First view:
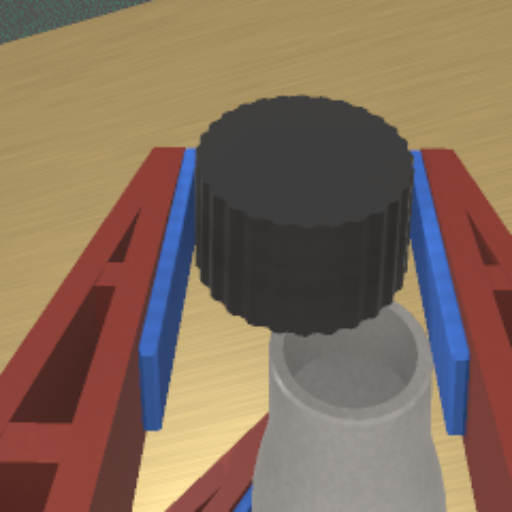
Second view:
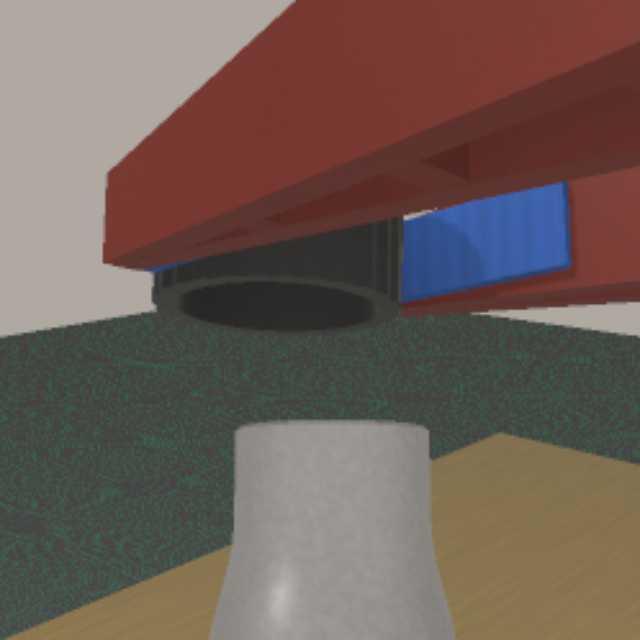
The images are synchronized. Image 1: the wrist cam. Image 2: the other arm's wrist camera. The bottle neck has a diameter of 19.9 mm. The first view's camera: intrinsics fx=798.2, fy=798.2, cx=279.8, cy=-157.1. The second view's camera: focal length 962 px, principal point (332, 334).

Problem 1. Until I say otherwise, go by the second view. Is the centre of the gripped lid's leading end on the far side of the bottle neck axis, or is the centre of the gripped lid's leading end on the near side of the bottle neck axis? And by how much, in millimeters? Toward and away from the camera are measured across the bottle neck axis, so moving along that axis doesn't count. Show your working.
The second view: leading end at (277, 309), bottle neck at (332, 428)
The first view: leading end at (300, 249), bottle neck at (349, 347)
Let g be the gap along the axis, d the offset away from the second view's camera, and s the offset to the right in the second view
s ≈ -5.7 mm
In the second view it looks 12.3 mm out along the axis: 1.0 g - 0.09 d = 12.3
In the first view it looks -6.1 mm across the axis (right is positive): 0.63 d + 0.78 s = -6.1
Solving: g = 12.1 mm, d = -2.6 mm
Answer: 2.6 mm to the near side
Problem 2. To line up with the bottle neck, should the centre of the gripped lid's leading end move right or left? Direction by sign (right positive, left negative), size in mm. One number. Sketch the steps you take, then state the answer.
Leading end at (277, 309), bottle neck at (332, 428)
Gap along the axis ≈ 12.1 mm
Pushed straight on, it lands at (276, 426)
Its miss has a component of 56.2 px left
Scale that way ≈ 9.85 px/mm
Offset = 56.2 / 9.85 = 5.7 mm
Answer: 5.7
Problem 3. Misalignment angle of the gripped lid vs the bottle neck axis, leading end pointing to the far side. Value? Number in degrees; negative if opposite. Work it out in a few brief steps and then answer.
Leading end at (277, 309)
10 mm back along its center line: (281, 216)
If it were straight, that would be at (278, 215)
The difference has a component of 0.8 px to the far side
At about 2.95 px/mm, that's 0.8 / 2.95 = 0.3 mm
Its rear end leans asin(0.3 / 10) = 2° that way, so its leading end points to the near side
Answer: -2
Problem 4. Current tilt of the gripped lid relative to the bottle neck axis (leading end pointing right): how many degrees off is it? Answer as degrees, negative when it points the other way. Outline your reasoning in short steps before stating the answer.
Leading end at (277, 309)
10 mm back along its center line: (281, 216)
If it were straight, that would be at (278, 215)
The difference has a component of 2.3 px right
At about 9.57 px/mm, that's 2.3 / 9.57 = 0.2 mm
Its rear end leans asin(0.2 / 10) = 1° that way, so its leading end points left
Answer: -1
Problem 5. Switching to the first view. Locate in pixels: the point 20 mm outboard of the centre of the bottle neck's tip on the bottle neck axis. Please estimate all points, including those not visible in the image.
(351, 203)
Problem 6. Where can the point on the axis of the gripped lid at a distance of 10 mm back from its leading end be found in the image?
(303, 176)
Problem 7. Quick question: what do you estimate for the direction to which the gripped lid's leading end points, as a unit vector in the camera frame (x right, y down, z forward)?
[-0.03, 0.97, 0.22]
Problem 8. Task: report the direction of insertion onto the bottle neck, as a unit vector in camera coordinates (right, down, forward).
[0.01, 0.97, 0.23]
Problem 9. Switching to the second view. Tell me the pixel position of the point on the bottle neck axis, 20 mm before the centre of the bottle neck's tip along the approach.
(332, 242)
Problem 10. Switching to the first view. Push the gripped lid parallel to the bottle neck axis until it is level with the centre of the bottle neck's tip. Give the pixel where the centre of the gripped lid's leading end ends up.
(301, 332)
